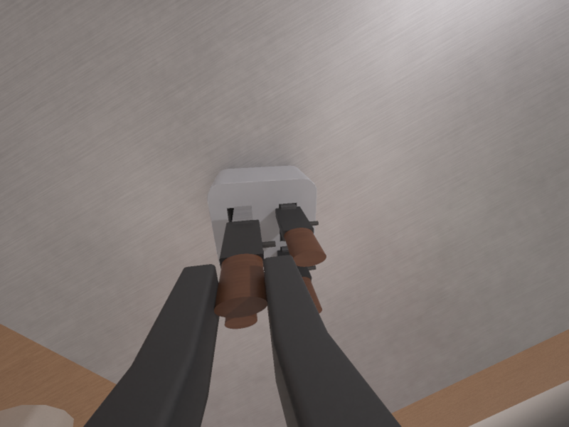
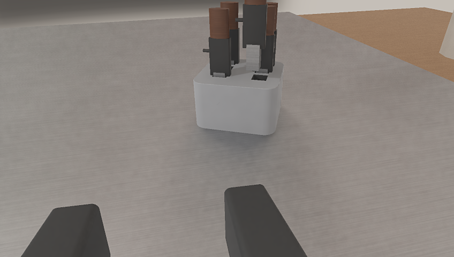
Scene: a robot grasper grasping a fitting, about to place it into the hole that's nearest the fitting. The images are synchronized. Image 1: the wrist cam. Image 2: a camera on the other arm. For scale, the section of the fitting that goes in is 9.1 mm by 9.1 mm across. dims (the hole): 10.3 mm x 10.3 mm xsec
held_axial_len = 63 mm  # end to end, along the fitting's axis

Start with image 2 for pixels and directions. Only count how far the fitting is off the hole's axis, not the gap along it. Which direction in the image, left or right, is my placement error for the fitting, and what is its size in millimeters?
Left, 5 mm
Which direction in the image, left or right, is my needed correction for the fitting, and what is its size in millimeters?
Right, 5 mm
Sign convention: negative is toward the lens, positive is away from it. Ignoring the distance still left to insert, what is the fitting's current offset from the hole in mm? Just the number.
-4
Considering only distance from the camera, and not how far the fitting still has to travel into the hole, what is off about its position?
It is too close to the camera
